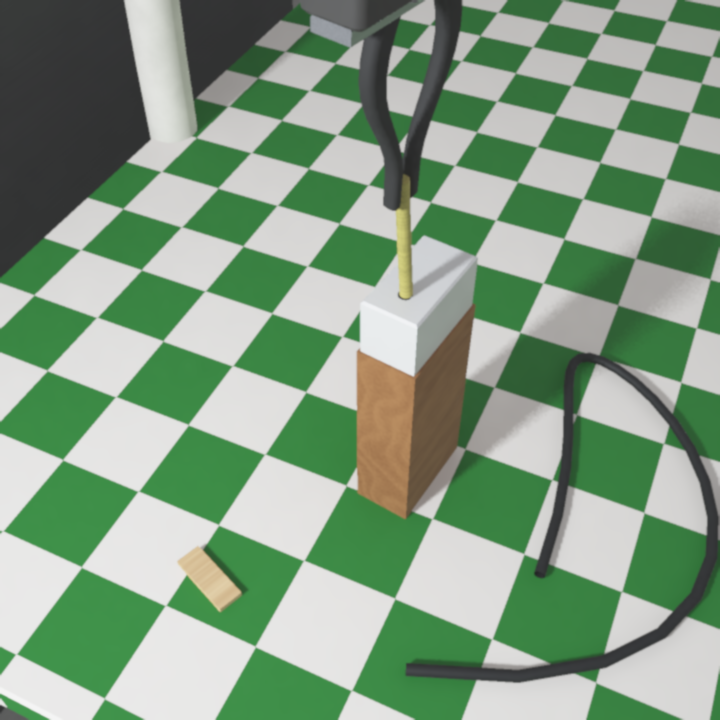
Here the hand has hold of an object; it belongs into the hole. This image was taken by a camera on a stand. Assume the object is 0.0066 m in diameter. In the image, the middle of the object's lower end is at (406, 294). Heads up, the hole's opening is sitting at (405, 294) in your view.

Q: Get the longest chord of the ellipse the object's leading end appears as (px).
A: 11 px

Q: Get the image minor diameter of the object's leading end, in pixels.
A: 8 px

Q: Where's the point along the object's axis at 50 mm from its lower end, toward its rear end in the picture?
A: (403, 217)

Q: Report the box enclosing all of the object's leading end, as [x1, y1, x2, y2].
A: [401, 290, 411, 298]

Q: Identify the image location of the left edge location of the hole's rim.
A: (398, 294)

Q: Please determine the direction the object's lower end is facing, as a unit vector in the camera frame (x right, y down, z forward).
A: [0.07, 0.62, 0.78]

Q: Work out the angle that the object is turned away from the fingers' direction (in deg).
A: 7 degrees

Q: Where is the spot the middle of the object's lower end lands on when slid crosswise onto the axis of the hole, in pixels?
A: (405, 294)

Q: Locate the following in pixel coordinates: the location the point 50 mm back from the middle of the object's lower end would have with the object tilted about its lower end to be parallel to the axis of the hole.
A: (410, 212)

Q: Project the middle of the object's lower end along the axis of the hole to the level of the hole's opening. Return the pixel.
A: (406, 295)

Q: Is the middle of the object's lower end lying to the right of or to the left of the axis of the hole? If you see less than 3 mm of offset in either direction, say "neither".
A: neither

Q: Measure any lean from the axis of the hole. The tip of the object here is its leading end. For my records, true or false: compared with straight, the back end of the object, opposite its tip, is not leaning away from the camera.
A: True

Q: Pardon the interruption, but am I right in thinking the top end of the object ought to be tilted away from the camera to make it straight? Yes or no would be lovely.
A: Yes
